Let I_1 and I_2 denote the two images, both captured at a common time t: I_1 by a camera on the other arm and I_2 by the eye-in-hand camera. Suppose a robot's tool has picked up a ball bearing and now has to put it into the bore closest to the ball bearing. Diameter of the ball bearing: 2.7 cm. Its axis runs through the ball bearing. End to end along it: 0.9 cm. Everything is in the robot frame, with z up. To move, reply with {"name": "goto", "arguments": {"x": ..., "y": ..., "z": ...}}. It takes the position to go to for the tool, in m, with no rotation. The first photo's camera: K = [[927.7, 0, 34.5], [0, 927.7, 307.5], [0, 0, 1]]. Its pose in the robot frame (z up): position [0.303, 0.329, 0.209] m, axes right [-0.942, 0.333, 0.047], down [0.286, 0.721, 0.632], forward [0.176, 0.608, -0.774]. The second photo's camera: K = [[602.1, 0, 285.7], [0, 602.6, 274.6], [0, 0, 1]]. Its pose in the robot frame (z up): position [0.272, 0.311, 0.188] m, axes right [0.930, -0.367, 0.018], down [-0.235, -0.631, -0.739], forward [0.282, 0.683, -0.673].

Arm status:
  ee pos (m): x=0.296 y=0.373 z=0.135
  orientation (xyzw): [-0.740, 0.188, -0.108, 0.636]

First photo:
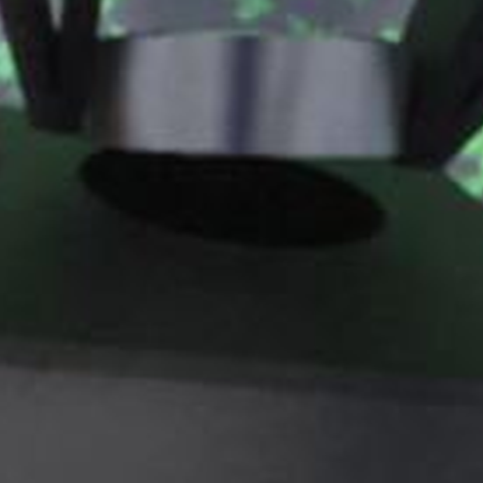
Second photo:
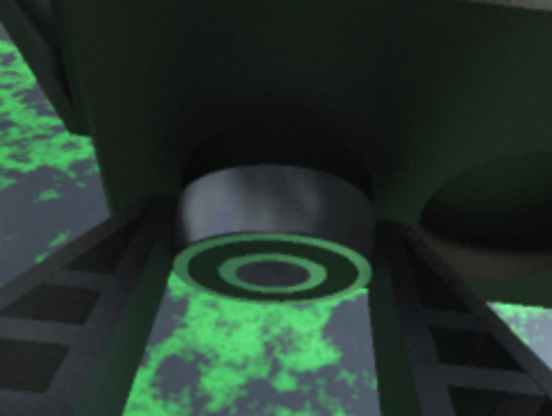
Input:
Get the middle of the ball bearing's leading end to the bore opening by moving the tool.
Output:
{"name": "goto", "arguments": {"x": 0.298, "y": 0.376, "z": 0.136}}
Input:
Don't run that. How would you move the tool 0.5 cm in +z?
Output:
{"name": "goto", "arguments": {"x": 0.296, "y": 0.373, "z": 0.140}}
